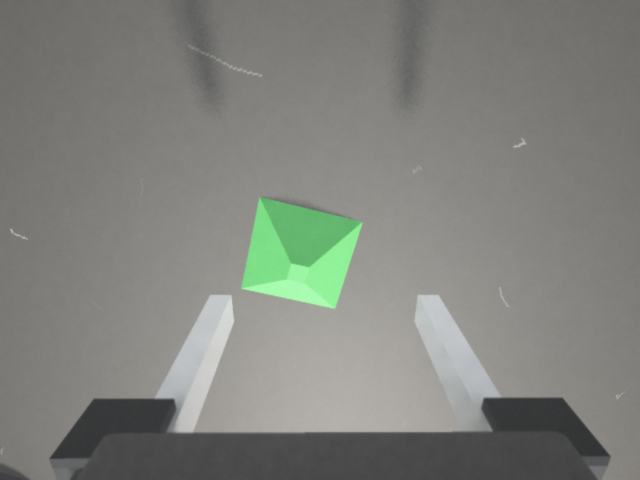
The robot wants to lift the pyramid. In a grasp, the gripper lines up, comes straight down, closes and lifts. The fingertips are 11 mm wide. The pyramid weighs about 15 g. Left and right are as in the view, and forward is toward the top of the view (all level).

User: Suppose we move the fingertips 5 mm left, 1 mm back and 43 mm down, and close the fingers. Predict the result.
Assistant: It slips out of the fingers as they lift.

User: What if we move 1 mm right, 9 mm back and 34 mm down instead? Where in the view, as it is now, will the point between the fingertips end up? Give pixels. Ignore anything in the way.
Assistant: [324, 282]

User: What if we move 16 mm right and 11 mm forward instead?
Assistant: [371, 277]

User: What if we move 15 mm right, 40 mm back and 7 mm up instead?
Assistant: [365, 407]

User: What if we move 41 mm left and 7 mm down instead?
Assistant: [214, 295]
